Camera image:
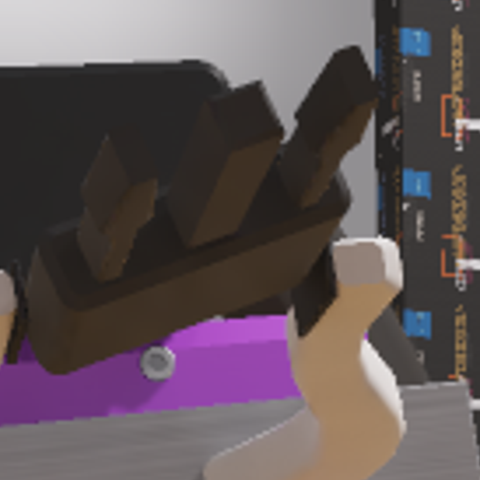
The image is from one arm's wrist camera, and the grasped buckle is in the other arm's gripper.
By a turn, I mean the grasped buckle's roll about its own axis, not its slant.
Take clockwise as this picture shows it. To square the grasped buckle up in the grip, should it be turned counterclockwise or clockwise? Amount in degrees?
clockwise, 16 degrees
